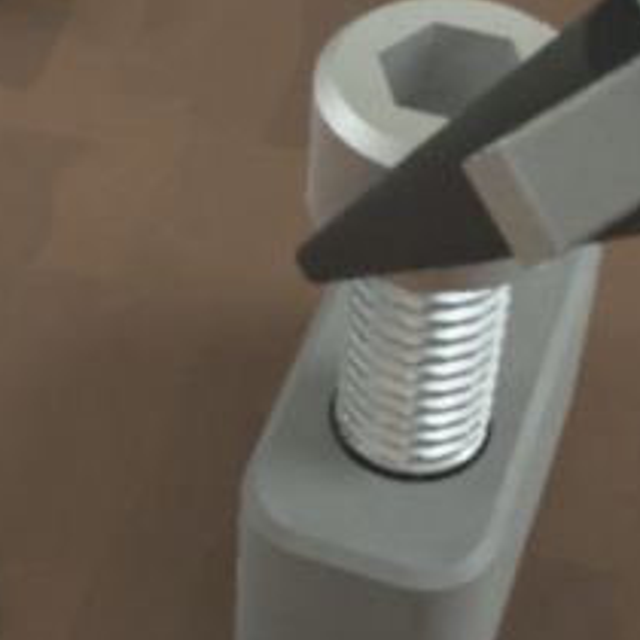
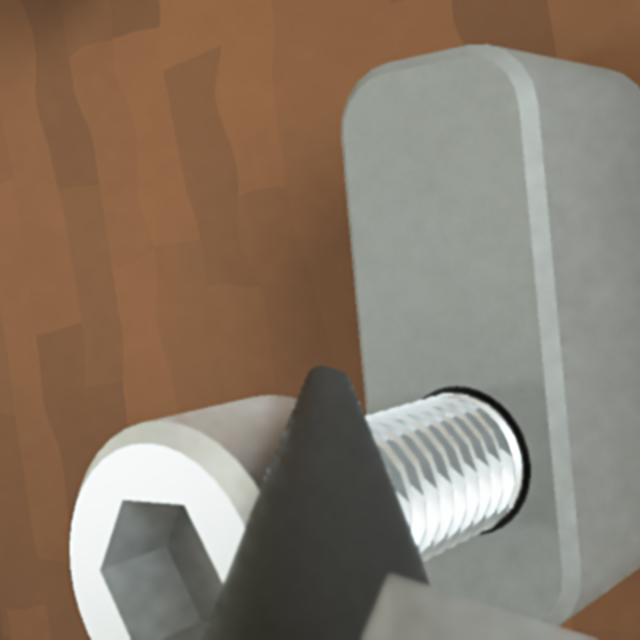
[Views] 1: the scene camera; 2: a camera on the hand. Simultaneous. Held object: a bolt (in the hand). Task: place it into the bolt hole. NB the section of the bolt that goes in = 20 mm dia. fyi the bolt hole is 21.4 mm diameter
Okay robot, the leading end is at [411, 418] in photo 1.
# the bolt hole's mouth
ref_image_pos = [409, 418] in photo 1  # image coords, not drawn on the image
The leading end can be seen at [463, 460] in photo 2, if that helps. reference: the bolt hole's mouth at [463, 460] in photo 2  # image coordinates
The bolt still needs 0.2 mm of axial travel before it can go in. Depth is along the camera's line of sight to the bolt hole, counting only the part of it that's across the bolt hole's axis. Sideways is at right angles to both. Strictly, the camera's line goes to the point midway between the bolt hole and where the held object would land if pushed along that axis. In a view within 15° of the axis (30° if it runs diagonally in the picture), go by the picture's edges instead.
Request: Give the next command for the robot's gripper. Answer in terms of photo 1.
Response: It's lined up and straight, so guide it straight in.
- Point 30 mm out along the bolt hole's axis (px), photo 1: [429, 261]
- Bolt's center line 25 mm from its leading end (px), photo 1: [427, 288]
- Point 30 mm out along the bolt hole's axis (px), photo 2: [338, 509]
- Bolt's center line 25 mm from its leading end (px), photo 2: [362, 500]
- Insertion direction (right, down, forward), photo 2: [0.60, -0.05, 0.80]
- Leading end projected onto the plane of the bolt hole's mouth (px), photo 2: [464, 460]
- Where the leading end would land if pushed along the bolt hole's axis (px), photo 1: [411, 419]
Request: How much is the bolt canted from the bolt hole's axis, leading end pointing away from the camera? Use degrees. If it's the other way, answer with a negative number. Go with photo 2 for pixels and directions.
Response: 0.1
